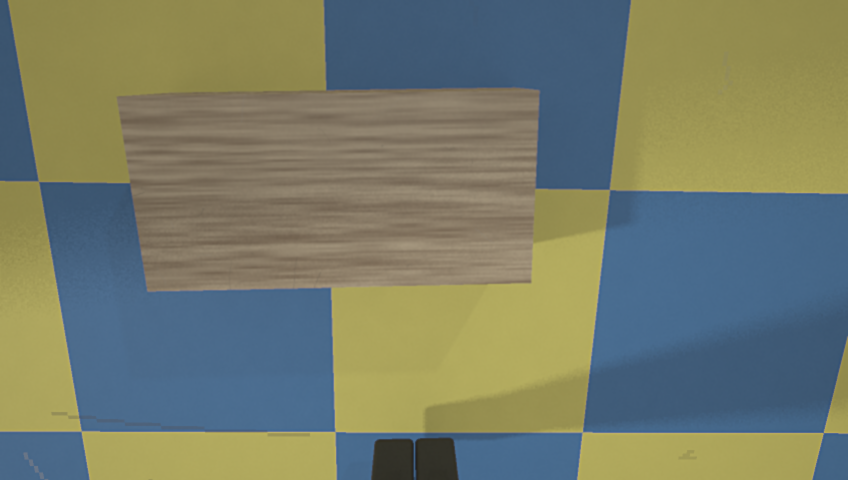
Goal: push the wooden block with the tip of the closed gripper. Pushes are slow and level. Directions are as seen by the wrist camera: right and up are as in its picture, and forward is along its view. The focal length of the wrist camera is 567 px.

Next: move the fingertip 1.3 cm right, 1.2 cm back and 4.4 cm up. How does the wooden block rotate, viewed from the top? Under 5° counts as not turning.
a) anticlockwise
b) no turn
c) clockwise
a
